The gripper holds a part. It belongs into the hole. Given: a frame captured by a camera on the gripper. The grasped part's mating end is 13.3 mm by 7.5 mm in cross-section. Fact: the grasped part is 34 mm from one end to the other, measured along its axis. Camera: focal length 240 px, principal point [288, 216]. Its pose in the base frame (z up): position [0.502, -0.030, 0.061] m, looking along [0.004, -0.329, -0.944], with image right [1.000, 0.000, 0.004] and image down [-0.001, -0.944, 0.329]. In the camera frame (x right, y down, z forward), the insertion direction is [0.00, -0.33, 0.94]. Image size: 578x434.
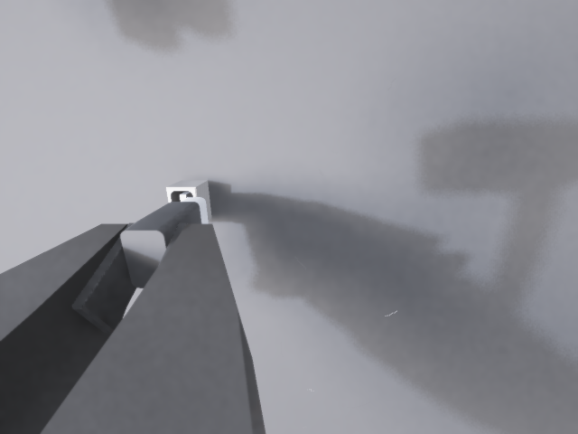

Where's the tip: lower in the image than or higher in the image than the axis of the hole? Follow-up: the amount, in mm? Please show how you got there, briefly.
Tip at [197, 214], hole at [183, 209]
Gap along the axis ≈ 2.2 mm
Pushed straight in, it lands at [199, 213]
Its miss has a component of 3.8 px toward the bottom of the picture
Scale that way ≈ 2.59 px/mm
Offset = 3.8 / 2.59 = 1.5 mm
Answer: Lower, 1.5 mm

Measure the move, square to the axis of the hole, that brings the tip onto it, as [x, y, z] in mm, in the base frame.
[-5.5, 1.5, 0.0]

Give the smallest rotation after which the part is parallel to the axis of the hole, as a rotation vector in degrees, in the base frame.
[0, -1, 0]

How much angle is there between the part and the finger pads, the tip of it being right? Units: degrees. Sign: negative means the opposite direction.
-1

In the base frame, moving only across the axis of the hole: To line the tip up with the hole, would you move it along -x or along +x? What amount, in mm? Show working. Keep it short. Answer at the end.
Move right ≈ -5.5 mm, along [1.00, 0.00, 0.00]
Move toward the bottom of the picture ≈ -1.5 mm, along [0.00, -1.00, 0.00]
x: -5.5 × 1.0 + -1.5 × 0.0 = -5.5 mm
Answer: -x, 5.5 mm

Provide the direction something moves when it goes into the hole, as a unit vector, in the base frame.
[0.00, 0.00, -1.00]

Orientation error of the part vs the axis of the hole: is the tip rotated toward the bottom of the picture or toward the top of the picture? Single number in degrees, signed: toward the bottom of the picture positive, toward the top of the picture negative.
0

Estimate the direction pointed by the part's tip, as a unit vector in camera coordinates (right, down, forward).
[-0.02, -0.32, 0.95]

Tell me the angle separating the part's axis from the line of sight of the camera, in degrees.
27°

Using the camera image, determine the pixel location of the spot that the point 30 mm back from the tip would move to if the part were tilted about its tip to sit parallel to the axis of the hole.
[153, 254]
